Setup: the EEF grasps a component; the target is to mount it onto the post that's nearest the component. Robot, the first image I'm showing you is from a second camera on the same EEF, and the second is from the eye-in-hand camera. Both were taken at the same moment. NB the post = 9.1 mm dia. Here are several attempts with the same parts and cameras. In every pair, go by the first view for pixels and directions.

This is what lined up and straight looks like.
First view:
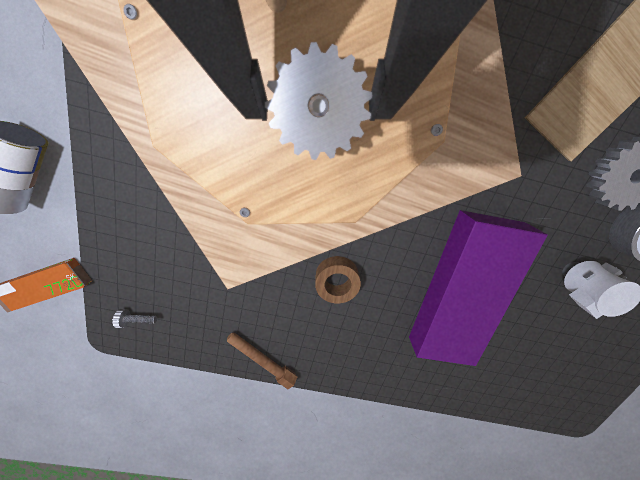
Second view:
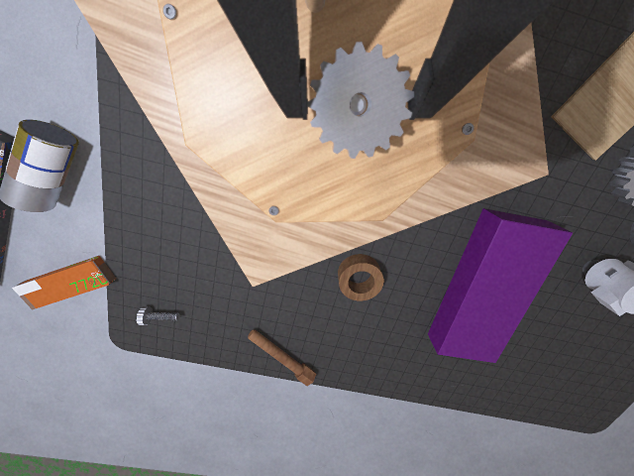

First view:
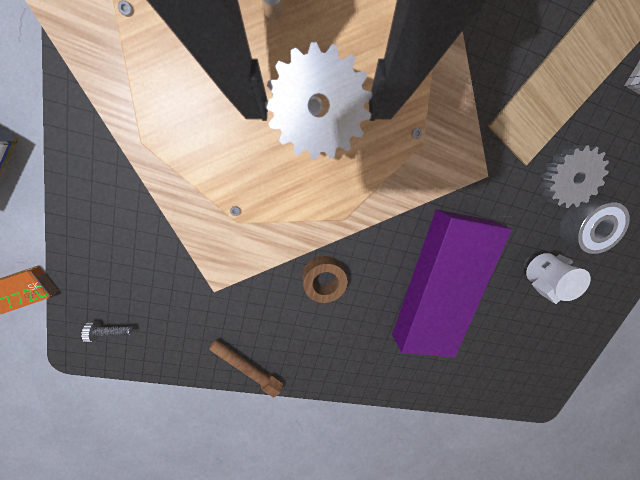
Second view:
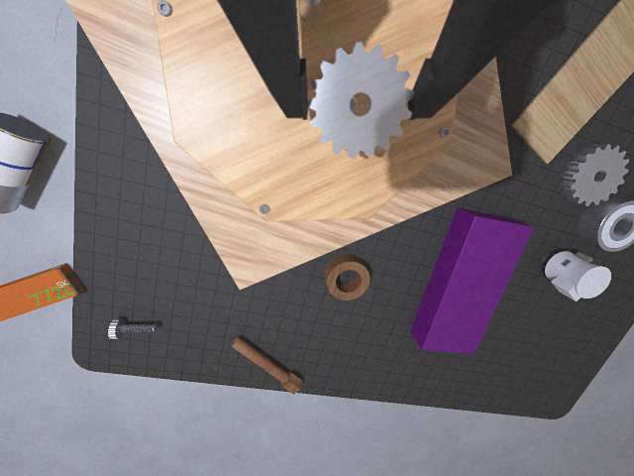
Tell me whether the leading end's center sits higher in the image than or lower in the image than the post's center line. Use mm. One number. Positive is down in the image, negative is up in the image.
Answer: 0.9
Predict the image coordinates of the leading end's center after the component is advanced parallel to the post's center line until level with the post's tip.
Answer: [316, 107]

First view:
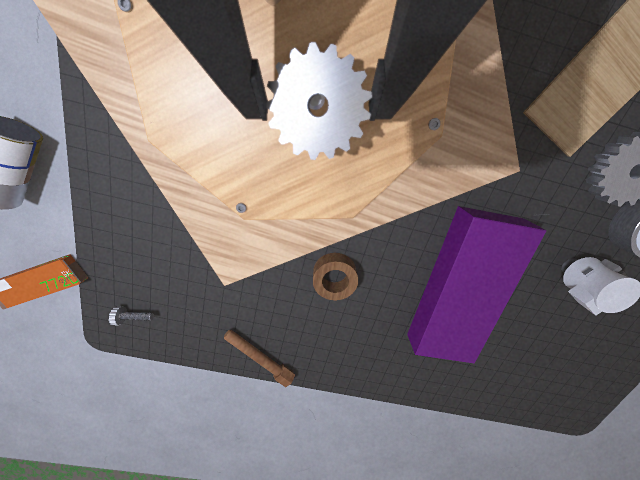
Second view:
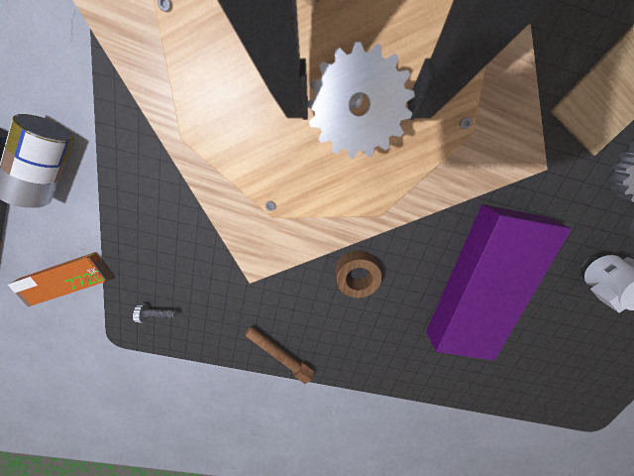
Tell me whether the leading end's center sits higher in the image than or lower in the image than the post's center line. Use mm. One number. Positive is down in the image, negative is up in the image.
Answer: 3.0
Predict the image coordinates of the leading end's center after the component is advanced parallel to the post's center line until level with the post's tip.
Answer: [319, 105]

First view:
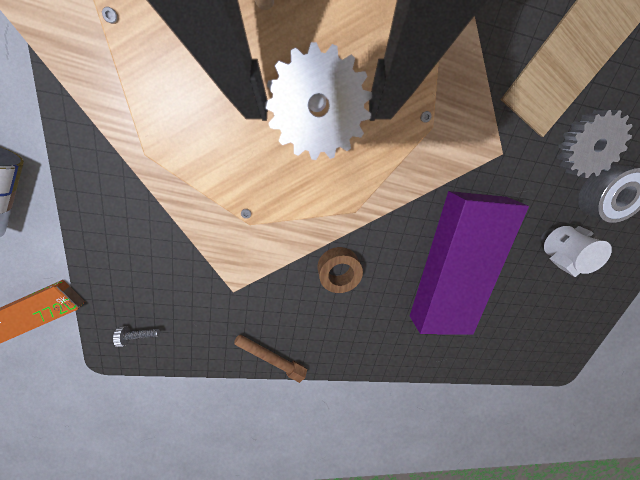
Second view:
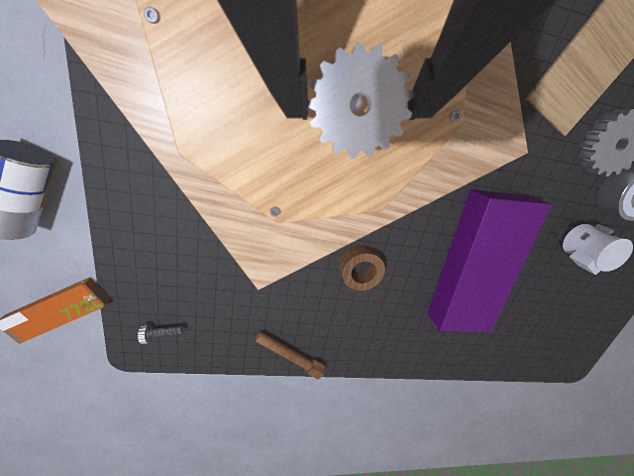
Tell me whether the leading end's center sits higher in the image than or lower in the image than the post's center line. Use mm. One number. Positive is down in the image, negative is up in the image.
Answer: 1.8
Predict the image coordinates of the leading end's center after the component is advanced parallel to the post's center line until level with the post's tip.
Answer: [317, 105]

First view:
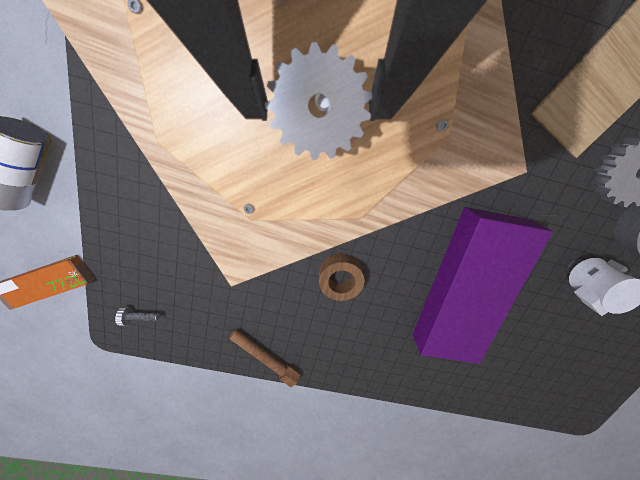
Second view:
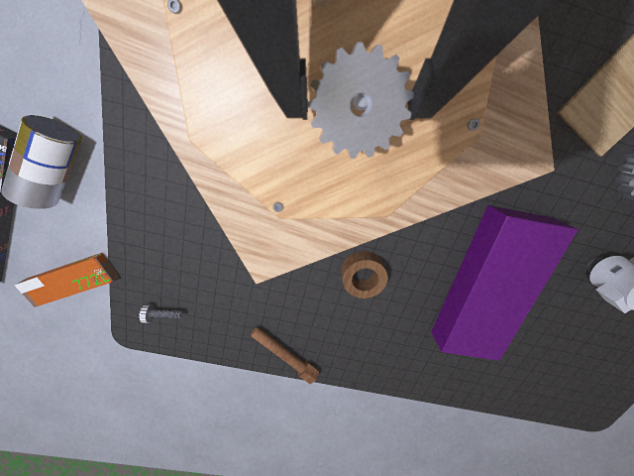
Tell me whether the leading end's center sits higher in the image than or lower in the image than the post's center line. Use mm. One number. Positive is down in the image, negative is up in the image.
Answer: 2.2
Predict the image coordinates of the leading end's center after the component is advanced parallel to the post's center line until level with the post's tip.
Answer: [318, 105]

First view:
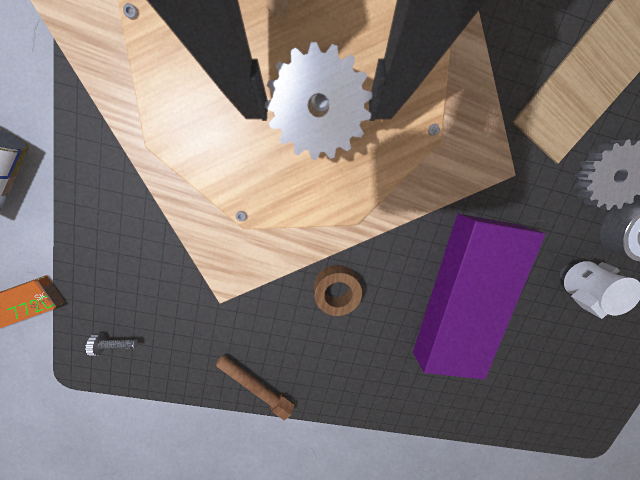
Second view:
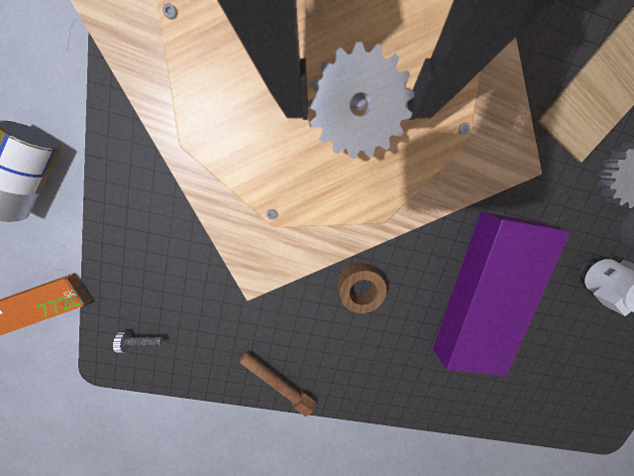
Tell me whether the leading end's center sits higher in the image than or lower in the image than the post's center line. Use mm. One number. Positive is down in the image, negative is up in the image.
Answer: 2.8
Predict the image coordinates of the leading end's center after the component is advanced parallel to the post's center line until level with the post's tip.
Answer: [318, 106]
